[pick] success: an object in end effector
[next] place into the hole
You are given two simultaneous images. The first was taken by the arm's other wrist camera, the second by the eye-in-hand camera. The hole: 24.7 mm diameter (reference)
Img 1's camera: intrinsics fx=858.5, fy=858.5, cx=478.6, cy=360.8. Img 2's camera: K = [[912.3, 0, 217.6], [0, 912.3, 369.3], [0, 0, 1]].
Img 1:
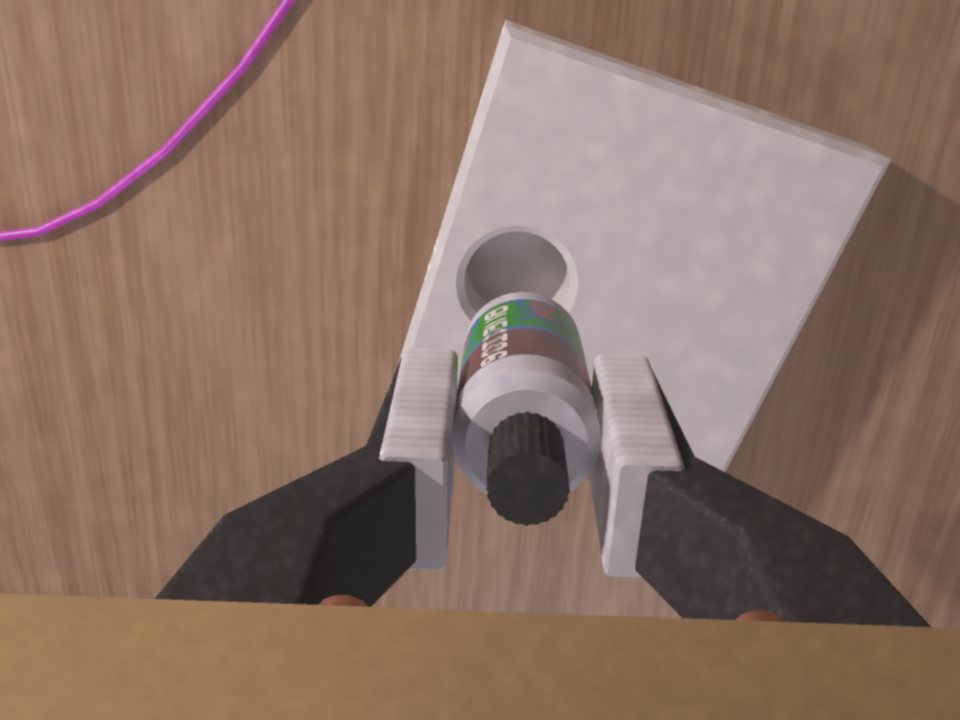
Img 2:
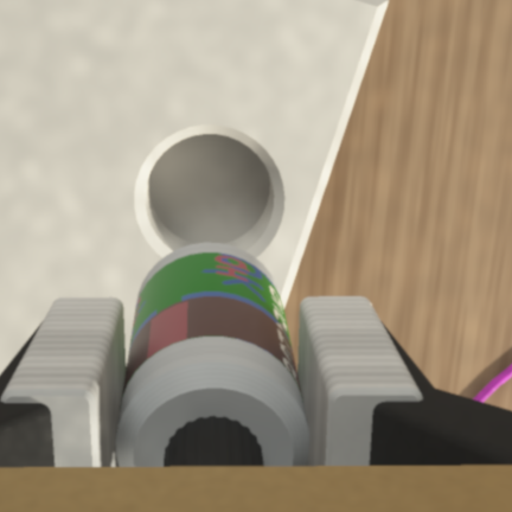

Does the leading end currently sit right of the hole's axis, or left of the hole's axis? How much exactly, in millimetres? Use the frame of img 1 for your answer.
Right, 1 mm
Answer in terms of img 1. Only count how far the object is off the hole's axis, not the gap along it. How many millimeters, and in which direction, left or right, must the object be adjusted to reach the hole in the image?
1 mm, left
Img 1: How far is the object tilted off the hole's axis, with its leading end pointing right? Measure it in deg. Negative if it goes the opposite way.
0
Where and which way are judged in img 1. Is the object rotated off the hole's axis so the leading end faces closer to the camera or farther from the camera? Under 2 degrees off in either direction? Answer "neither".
Farther
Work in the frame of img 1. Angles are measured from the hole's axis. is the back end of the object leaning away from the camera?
no
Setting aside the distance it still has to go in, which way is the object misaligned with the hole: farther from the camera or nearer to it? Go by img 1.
Nearer
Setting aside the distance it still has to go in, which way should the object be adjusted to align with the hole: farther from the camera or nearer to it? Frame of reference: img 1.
Farther
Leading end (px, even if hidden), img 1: [522, 344]
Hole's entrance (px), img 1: [516, 284]
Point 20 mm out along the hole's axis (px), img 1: [518, 318]
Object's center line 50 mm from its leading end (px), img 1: [527, 478]
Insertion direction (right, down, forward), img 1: [0.03, -0.43, 0.90]
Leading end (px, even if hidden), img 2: [209, 306]
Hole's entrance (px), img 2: [209, 202]
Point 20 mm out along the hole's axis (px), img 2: [209, 228]
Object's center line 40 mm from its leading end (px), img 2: [213, 454]
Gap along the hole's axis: 45 mm
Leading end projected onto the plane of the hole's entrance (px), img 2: [208, 229]
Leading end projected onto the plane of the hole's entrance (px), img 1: [518, 263]
